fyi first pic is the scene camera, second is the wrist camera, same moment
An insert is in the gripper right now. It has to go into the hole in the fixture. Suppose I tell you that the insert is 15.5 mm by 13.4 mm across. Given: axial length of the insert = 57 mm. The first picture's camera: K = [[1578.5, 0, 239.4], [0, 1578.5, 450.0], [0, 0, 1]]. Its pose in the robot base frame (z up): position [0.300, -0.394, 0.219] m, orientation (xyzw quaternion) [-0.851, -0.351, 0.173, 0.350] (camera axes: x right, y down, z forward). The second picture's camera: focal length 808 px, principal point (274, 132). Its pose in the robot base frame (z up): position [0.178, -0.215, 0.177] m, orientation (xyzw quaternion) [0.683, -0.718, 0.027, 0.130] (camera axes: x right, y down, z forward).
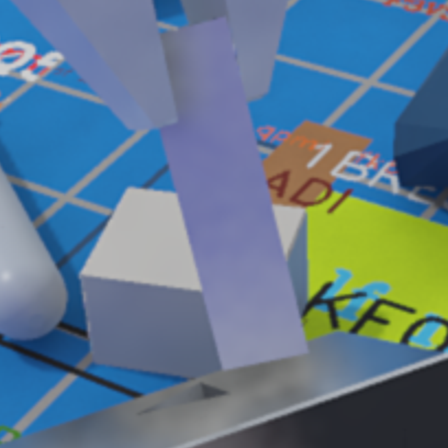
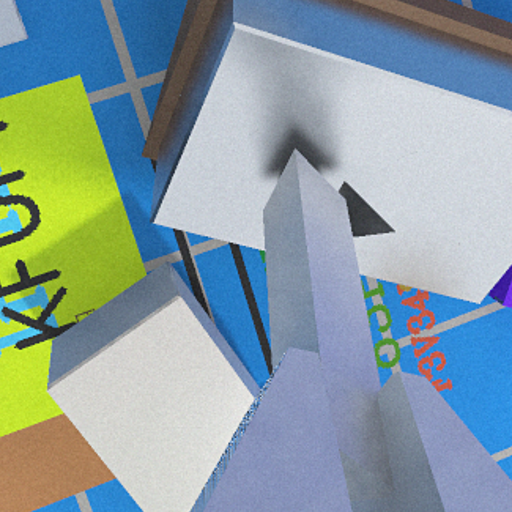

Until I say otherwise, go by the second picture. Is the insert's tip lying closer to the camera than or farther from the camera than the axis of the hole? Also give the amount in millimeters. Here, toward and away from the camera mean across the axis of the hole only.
closer, 13.9 mm
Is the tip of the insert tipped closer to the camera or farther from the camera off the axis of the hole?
farther
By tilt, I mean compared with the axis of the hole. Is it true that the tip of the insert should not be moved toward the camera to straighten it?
No
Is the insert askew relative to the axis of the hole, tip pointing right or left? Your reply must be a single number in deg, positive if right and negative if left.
-1
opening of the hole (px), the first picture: (189, 396)
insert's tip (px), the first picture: (269, 354)
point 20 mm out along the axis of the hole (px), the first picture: (158, 288)
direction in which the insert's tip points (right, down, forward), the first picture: [0.25, 0.93, 0.28]
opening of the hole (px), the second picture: (349, 219)
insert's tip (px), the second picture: (301, 187)
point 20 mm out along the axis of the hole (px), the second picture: (361, 299)
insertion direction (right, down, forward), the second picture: [-0.04, -0.62, 0.78]
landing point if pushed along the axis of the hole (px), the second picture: (299, 171)
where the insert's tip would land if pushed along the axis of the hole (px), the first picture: (275, 377)
